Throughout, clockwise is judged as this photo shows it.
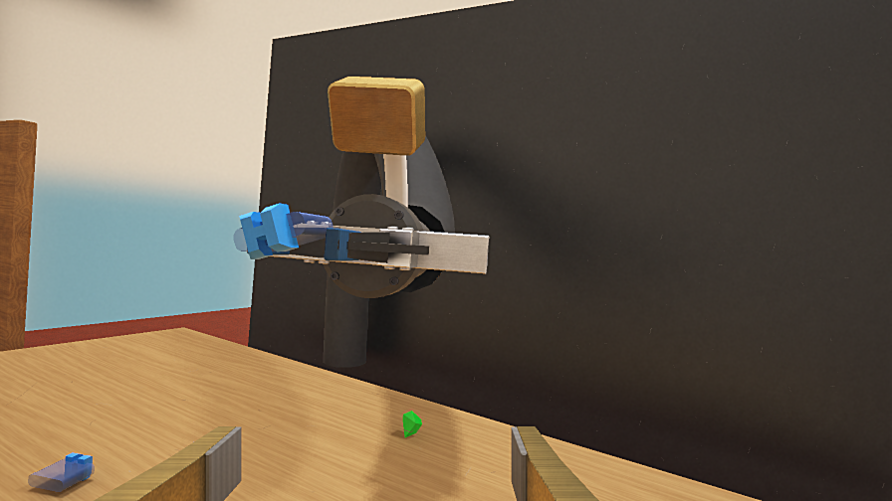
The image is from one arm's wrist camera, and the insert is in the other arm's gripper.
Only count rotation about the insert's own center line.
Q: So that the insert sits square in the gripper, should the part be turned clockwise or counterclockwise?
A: clockwise
